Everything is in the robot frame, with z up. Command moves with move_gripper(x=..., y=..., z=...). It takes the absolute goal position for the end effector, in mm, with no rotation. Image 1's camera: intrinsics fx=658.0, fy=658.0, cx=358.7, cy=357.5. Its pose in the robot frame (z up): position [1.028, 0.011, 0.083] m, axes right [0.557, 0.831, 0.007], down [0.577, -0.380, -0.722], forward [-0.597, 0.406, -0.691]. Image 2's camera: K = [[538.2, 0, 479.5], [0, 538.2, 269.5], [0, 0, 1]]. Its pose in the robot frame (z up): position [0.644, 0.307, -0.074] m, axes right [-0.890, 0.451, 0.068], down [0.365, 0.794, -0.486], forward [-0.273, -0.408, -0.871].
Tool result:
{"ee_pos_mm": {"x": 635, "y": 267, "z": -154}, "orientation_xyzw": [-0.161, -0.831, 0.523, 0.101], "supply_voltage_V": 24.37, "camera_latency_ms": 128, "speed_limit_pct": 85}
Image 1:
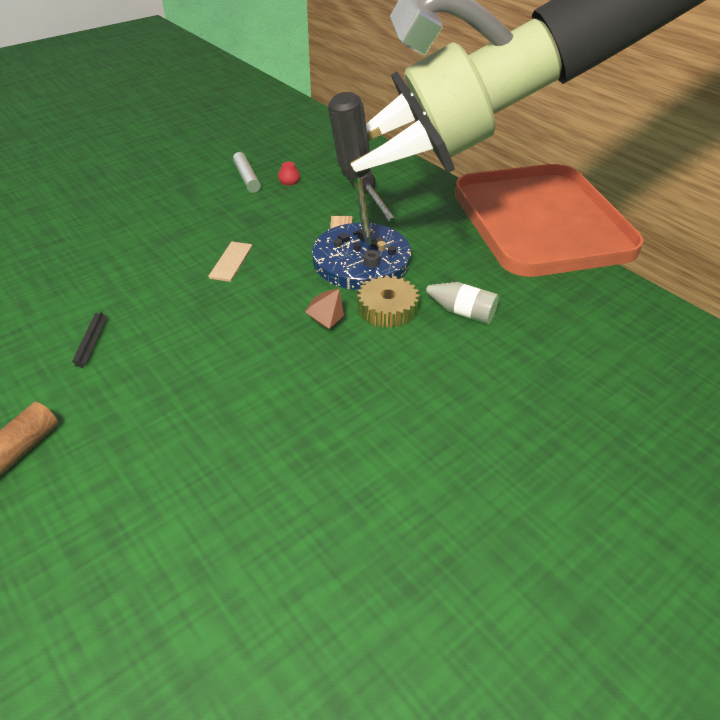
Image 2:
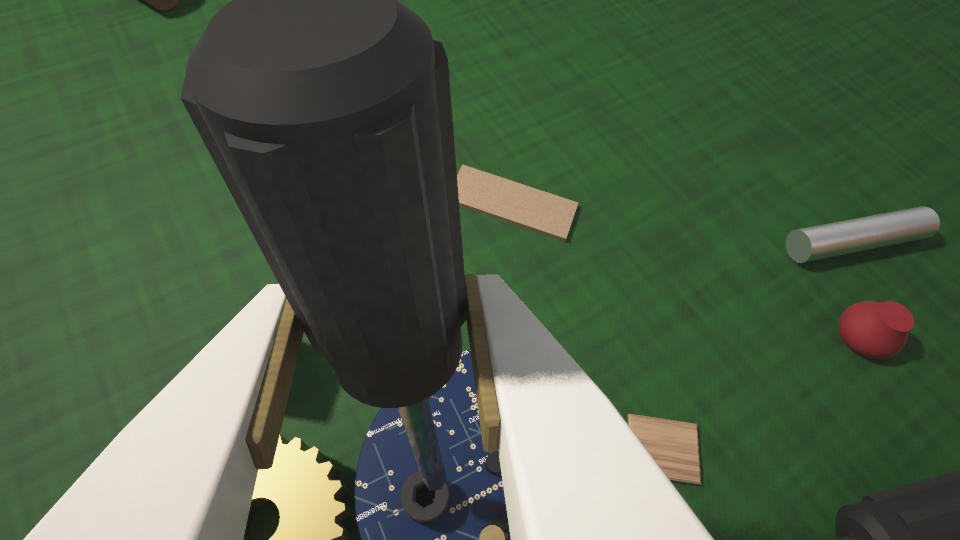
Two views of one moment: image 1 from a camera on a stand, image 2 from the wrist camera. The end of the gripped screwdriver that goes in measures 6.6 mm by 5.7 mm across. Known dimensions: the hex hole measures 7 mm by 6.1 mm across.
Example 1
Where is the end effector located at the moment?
{"x": 635, "y": 267, "z": -154}
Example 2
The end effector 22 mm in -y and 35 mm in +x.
move_gripper(x=670, y=245, z=-154)
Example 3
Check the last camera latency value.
128 ms
